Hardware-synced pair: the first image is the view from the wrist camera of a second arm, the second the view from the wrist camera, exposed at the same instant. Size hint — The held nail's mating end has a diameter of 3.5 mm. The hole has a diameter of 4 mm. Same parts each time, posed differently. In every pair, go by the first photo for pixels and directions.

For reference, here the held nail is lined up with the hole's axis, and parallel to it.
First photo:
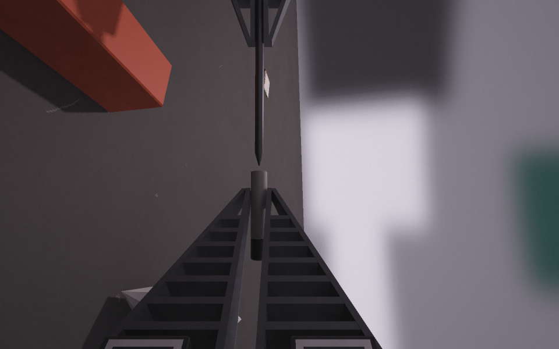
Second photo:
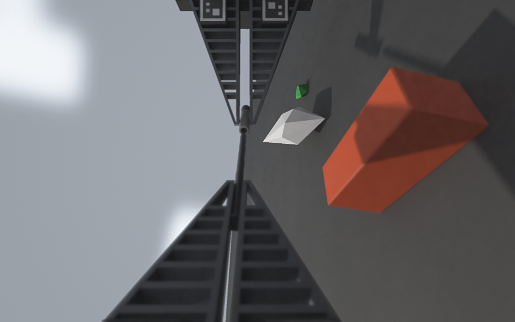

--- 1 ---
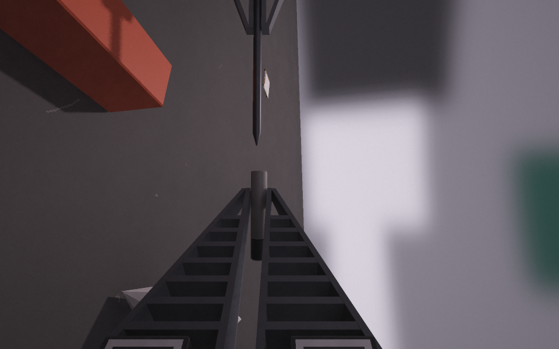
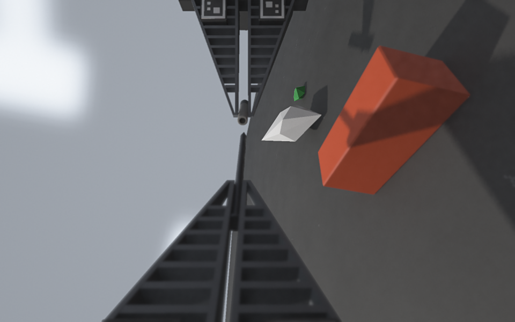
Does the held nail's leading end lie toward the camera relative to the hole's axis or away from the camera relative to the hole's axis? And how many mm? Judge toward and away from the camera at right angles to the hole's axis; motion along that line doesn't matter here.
Away, 3.2 mm
